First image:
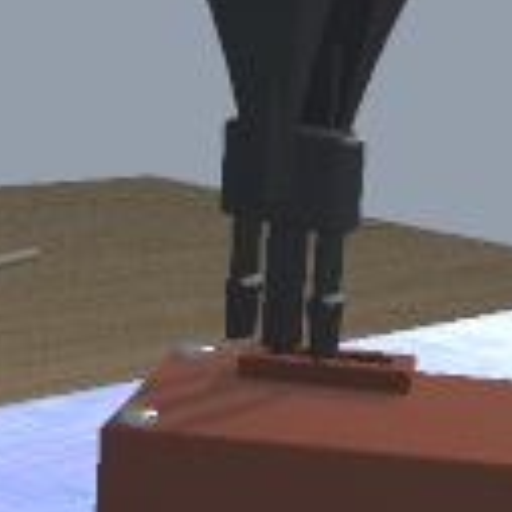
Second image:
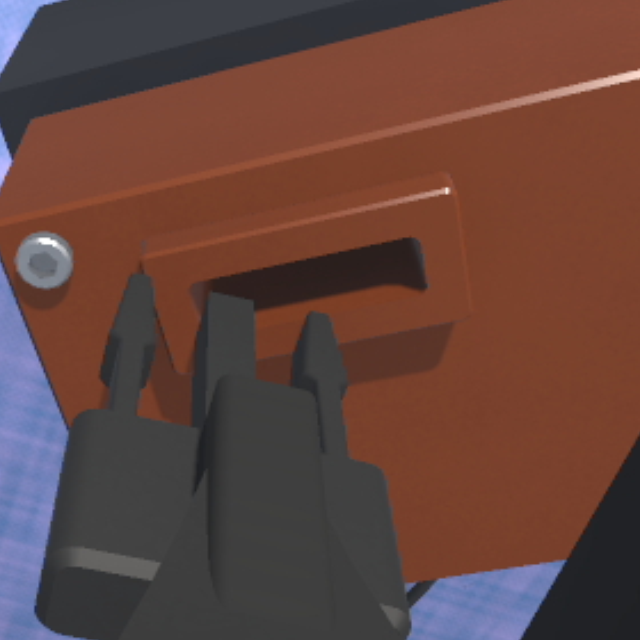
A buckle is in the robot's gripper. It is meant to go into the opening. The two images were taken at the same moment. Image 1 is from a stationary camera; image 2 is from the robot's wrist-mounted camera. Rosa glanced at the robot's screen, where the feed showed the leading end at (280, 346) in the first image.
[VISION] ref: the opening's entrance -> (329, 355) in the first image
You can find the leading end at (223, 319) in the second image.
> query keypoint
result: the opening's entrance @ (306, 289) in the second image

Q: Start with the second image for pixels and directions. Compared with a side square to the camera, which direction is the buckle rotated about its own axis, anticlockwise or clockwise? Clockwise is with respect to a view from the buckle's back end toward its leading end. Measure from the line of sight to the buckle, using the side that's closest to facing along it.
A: clockwise
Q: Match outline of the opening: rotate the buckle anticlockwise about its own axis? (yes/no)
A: yes
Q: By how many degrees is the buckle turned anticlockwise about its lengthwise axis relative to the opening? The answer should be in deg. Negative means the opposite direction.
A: -28
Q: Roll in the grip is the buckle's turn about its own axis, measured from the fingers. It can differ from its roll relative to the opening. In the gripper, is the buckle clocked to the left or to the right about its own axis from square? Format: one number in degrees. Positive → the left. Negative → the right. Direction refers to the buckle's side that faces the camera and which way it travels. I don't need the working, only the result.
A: 0
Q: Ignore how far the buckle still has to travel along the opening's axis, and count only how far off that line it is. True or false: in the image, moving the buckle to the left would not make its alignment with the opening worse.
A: False
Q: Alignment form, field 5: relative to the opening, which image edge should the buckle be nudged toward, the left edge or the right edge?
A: Right edge
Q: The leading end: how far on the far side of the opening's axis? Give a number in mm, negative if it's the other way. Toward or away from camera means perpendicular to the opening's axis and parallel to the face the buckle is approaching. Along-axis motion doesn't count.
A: 2.7
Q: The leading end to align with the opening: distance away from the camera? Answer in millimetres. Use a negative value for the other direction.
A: -2.7
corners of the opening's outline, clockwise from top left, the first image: (268, 345), (394, 357), (390, 364), (263, 352)
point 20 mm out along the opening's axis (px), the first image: (336, 255)
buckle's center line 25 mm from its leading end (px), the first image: (288, 222)
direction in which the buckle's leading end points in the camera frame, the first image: [-0.08, 0.97, 0.22]
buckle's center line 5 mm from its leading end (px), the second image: (223, 345)
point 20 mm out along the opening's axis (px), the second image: (317, 394)
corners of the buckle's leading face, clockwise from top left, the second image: (130, 271), (330, 314), (311, 364), (118, 324)
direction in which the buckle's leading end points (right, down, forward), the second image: [0.05, -0.59, 0.80]
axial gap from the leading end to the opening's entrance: 1.0 mm
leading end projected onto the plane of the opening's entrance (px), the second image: (223, 314)
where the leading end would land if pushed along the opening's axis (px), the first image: (280, 351)
